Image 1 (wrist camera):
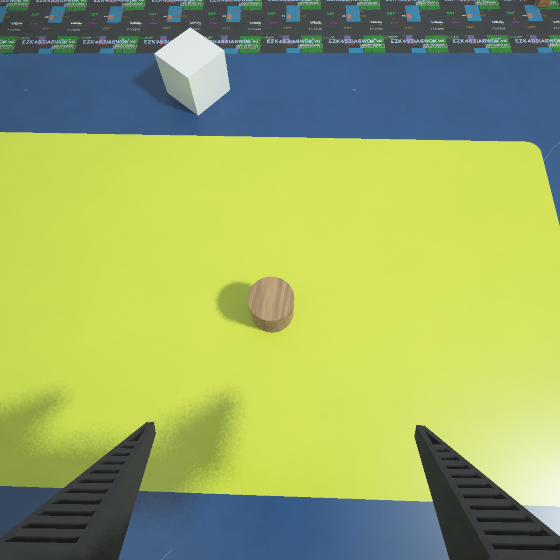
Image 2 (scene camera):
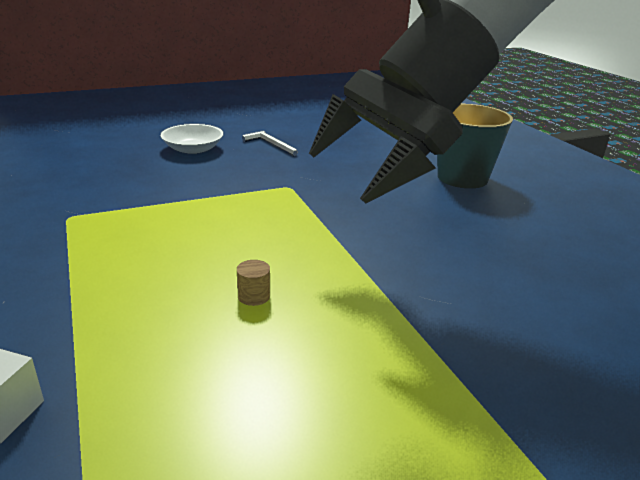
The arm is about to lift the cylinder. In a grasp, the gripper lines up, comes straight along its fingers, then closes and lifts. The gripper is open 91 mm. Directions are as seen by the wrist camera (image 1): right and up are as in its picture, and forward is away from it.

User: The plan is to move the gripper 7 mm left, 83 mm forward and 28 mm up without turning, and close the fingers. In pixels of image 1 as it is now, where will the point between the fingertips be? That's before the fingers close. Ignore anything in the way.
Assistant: (270, 323)

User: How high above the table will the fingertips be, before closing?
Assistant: 25 mm

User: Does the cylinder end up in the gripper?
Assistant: No

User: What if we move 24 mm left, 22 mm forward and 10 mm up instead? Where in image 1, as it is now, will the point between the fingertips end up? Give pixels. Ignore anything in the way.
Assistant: (224, 384)

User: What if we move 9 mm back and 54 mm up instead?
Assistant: (284, 274)

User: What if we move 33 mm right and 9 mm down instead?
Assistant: (379, 453)
